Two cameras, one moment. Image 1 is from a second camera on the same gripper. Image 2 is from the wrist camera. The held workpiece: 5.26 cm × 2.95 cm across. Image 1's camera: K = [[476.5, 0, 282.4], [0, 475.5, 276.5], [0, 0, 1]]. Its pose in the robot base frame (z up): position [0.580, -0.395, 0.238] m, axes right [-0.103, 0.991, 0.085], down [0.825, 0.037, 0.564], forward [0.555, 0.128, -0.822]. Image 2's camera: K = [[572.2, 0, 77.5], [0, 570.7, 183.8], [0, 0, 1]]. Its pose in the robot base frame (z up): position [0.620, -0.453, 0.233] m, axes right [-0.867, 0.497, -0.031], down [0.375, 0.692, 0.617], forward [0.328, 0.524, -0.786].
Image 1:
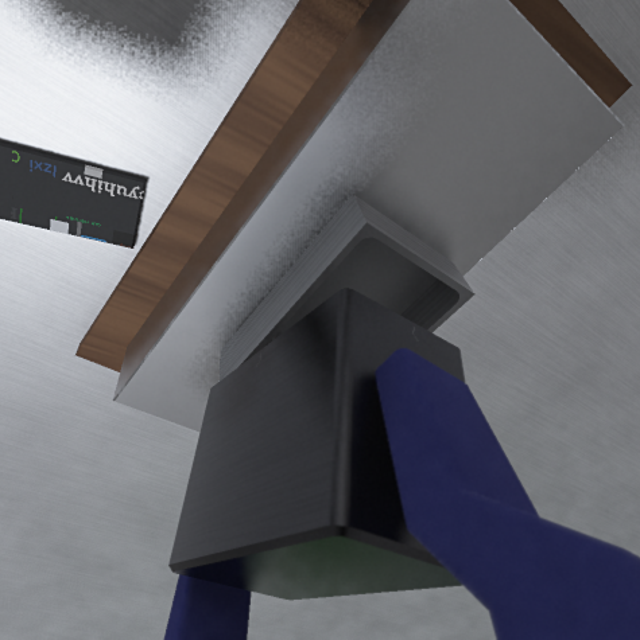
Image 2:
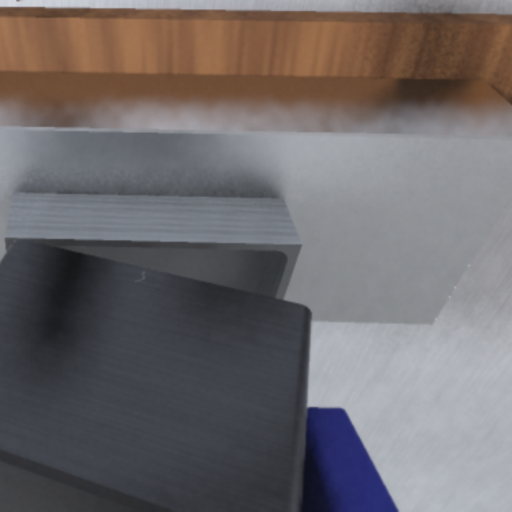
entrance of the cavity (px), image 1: (341, 343)
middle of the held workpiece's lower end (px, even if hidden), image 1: (321, 369)
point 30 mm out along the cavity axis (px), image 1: (370, 448)
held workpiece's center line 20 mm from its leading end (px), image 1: (315, 461)
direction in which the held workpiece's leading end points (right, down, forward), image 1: [0.11, -0.75, 0.65]
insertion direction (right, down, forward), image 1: [-0.09, -0.56, 0.82]
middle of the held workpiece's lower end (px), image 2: (148, 321)
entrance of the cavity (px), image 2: (145, 299)
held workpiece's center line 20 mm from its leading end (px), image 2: (117, 414)
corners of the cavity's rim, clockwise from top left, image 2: (14, 244), (290, 251), (259, 347), (23, 340)
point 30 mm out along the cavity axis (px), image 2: (156, 435)
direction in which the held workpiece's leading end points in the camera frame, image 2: [0.34, -0.57, 0.75]
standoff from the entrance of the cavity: 12.2 mm
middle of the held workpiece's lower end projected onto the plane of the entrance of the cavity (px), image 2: (144, 273)
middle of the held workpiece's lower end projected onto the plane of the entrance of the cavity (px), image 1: (313, 332)
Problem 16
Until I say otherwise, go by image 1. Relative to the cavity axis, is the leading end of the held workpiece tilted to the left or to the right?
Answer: right
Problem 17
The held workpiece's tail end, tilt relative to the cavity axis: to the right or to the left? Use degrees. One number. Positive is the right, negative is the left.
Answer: -14
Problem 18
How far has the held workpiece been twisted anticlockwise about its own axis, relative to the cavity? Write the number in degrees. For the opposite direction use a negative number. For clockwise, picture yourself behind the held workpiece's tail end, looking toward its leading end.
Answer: 2
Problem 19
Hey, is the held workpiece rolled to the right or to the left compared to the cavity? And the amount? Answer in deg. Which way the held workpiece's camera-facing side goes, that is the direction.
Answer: 2° left
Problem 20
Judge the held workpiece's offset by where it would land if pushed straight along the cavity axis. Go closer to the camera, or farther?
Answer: Farther.
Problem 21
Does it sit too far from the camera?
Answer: No.
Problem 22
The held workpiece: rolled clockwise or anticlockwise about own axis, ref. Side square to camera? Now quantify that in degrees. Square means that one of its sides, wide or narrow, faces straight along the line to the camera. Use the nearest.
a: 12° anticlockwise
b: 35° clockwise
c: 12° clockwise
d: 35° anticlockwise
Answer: b
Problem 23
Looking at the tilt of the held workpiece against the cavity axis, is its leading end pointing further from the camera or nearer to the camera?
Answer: nearer
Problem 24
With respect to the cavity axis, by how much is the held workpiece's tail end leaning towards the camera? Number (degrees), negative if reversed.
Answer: -12
